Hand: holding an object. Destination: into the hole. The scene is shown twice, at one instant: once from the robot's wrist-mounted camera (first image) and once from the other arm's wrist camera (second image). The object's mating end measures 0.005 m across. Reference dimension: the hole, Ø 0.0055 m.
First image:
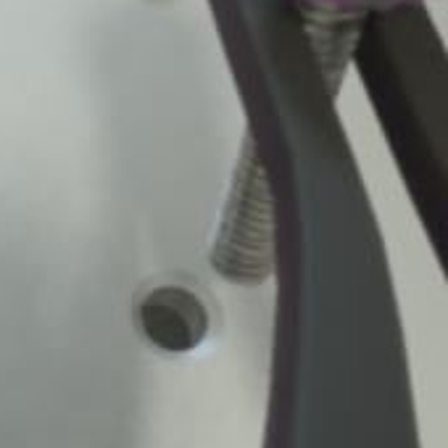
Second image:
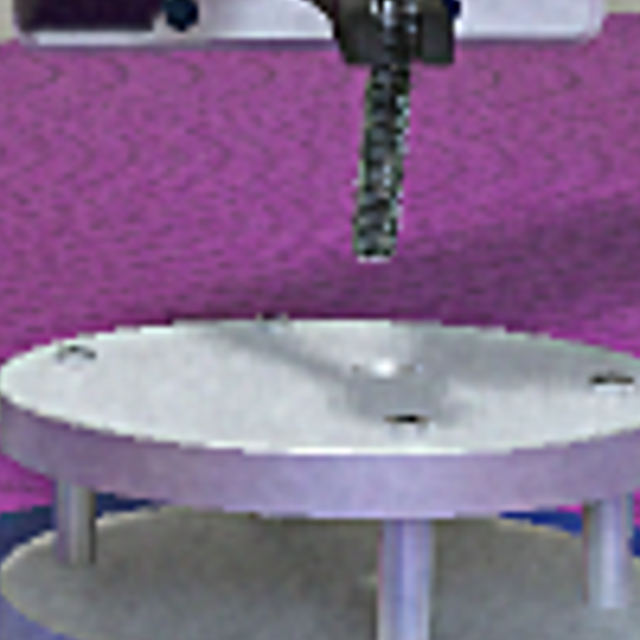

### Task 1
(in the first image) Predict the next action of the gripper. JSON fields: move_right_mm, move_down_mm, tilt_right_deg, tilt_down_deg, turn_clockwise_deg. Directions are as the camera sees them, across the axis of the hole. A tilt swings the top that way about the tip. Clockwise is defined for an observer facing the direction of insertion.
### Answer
{"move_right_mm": -1.6, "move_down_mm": 0.5, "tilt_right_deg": 2, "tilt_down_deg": 17, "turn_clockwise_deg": 0}

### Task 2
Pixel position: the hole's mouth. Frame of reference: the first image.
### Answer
(177, 315)

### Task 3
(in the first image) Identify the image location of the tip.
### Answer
(241, 259)

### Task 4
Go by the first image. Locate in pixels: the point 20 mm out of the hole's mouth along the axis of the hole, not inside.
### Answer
(247, 235)

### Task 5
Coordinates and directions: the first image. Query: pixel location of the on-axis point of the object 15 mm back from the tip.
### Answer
(283, 128)

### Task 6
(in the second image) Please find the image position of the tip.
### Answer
(373, 251)

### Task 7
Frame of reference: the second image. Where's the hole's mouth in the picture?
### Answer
(385, 368)

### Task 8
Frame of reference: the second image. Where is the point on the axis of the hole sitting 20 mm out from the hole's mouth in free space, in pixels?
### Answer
(388, 187)

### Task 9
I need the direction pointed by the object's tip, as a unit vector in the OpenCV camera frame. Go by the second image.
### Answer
[0.01, 0.90, 0.43]

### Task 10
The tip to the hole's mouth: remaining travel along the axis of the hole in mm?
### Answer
13.0 mm

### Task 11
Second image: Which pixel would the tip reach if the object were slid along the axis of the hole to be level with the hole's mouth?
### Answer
(371, 369)

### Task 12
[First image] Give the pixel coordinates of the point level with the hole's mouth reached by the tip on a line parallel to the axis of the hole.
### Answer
(196, 308)

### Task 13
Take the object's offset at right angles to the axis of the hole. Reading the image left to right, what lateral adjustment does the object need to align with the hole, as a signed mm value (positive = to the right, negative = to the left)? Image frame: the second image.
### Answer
+1.5 mm

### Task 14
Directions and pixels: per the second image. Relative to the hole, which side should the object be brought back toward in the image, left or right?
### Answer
Right

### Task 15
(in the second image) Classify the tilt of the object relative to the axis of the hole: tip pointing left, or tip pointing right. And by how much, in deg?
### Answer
left, 4 deg

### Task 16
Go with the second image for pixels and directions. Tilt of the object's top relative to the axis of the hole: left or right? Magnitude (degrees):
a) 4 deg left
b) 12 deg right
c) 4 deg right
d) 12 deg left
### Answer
c
